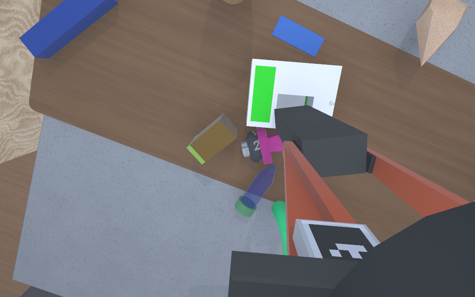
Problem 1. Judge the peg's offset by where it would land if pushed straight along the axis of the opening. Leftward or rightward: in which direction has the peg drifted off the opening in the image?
Leftward

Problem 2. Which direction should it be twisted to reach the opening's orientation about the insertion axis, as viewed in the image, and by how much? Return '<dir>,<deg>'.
clockwise,11

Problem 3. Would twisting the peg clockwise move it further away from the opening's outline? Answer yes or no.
No

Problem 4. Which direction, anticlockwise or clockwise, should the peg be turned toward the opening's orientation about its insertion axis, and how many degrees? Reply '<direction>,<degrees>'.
clockwise,11

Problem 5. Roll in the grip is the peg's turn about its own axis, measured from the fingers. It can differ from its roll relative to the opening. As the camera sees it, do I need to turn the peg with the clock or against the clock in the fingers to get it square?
with

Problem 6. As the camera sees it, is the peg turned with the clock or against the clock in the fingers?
against

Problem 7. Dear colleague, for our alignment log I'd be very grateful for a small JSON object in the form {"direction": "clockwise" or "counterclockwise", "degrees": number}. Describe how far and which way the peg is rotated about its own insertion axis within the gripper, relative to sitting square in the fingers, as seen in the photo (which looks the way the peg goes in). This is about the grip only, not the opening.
{"direction": "counterclockwise", "degrees": 11}

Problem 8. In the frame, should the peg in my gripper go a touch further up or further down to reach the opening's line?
up

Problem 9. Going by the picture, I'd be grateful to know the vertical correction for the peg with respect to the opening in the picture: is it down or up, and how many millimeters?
Up, 9.9 mm

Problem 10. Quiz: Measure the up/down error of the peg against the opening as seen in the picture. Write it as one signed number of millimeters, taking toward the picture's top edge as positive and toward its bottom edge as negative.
-9.9 mm
